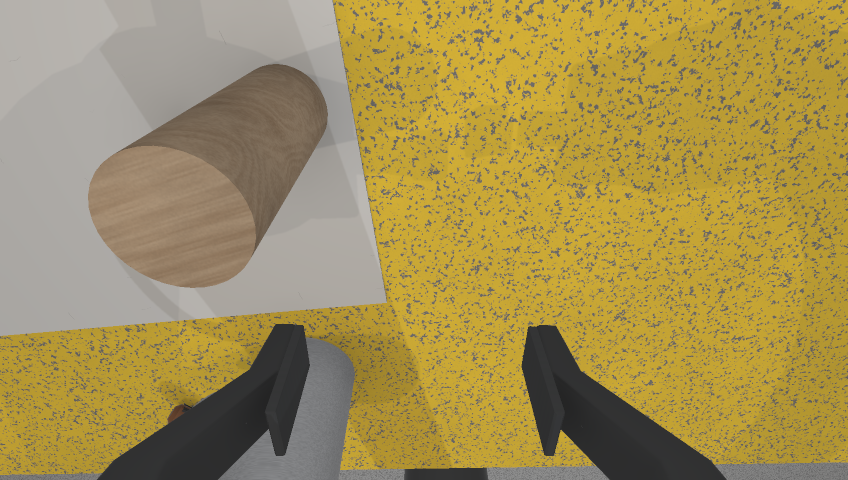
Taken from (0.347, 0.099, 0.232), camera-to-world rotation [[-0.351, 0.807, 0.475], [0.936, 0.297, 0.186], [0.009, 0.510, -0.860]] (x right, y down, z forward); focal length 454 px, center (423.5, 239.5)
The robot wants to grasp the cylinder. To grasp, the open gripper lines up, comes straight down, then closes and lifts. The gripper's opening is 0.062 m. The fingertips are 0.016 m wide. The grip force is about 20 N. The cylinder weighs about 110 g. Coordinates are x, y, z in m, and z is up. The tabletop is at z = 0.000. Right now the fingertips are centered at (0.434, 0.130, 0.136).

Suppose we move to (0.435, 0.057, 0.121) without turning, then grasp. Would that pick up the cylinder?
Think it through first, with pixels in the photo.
Open fingertips: (65, 244) and (284, 246)
Their height above the table: 0.121 m
Way in: clear.
Between the pads: nothing. They close 0.002 m short of it.
Answer: No.
